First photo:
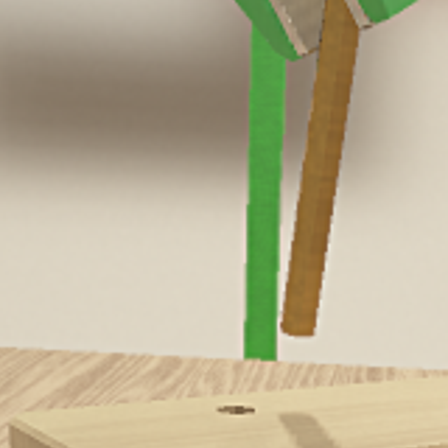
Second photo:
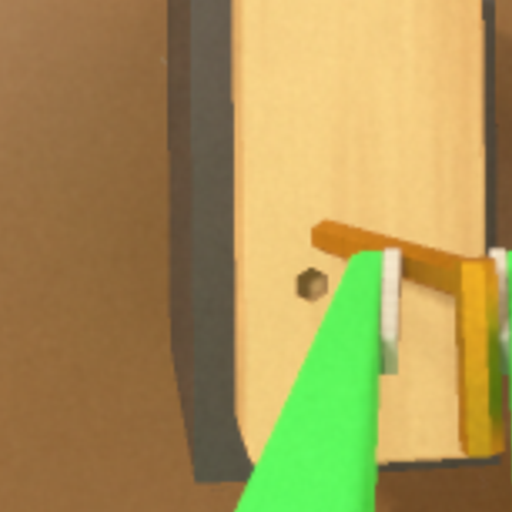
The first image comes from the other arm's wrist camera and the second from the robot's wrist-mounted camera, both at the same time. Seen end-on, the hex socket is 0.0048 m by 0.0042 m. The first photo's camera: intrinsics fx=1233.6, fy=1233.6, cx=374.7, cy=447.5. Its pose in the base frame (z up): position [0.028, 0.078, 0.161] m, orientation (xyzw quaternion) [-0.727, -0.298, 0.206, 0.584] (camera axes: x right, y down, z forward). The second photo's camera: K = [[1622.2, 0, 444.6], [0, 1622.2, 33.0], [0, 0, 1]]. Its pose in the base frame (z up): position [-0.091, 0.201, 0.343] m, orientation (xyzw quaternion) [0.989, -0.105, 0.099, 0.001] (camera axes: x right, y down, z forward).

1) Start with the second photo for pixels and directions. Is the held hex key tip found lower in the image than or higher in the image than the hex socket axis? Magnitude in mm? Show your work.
Leading end at x=324, y=235, hex socket at x=311, y=285
Gap along the axis ≈ 8.5 mm
Pushed straight in, it lands at x=316, y=229
Its miss has a component of 56.0 px up in the image
Scale that way ≈ 7.71 px/mm
Offset = 56.0 / 7.71 = 7.3 mm
So: 7.3 mm higher
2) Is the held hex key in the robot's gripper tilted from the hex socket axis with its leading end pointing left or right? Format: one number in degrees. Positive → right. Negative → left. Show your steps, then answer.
Leading end at x=324, y=235
30 mm back along its center line: x=411, y=262
If it were straight, that would be at x=359, y=264
The difference has a component of 52.9 px right
At about 9.2 px/mm, that's 52.9 / 9.2 = 5.8 mm
Its rear end leans asin(5.8 / 30) = 11° that way, so its leading end points left
So: -11
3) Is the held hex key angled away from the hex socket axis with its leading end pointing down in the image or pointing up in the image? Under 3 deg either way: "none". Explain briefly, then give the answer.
Leading end at x=324, y=235
30 mm back along its center line: x=411, y=262
If it were straight, that would be at x=359, y=264
The difference has a component of 0.8 px up in the image
At about 9.33 px/mm, that's 0.8 / 9.33 = 0.1 mm
Its rear end leans asin(0.1 / 30) = 0° that way
So: none
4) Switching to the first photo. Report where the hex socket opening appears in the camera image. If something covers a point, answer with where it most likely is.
x=235, y=409
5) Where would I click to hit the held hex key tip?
x=296, y=332
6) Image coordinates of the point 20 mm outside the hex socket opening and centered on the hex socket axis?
x=239, y=228
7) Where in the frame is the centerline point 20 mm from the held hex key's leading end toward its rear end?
x=322, y=155
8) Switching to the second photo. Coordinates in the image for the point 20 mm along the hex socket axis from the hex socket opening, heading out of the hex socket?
x=331, y=307
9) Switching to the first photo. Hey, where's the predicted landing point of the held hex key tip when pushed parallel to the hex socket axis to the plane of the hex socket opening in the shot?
x=294, y=406
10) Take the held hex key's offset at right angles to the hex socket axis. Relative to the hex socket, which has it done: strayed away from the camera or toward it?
away
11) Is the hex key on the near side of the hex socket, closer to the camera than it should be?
No
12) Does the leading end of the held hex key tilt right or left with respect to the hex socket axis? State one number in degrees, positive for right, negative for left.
-6
